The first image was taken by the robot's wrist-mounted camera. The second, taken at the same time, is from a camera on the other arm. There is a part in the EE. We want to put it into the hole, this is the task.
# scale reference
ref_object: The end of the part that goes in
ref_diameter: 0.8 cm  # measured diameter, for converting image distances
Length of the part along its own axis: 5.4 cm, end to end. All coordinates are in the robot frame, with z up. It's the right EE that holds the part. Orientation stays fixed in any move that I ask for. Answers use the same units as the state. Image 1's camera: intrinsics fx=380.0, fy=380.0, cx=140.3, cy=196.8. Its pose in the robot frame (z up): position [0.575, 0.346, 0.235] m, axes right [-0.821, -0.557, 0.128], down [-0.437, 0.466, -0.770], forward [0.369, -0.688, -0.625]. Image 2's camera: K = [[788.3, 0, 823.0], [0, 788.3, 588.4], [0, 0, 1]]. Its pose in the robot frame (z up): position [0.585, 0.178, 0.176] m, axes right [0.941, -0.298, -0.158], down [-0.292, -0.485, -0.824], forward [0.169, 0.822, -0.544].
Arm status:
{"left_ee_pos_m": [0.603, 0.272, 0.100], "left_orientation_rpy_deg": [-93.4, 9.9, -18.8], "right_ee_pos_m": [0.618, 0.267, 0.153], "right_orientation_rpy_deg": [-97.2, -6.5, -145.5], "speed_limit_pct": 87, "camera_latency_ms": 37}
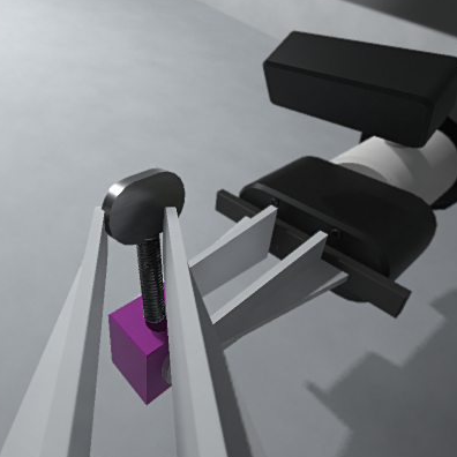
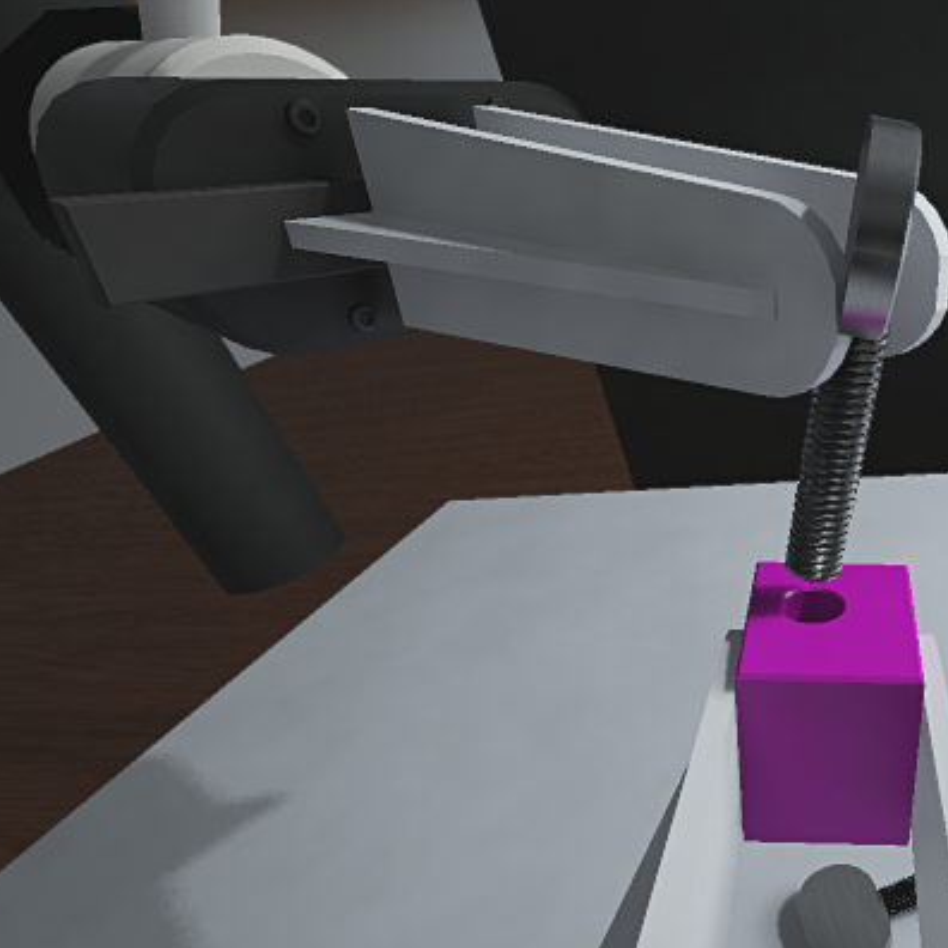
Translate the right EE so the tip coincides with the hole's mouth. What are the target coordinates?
[0.617, 0.265, 0.148]
